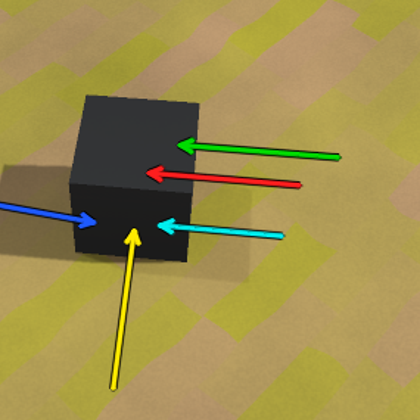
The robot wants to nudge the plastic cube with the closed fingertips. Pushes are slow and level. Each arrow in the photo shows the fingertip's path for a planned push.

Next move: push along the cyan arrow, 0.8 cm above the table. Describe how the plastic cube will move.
It slides, and turns clockwise by about 35° (seen from above).
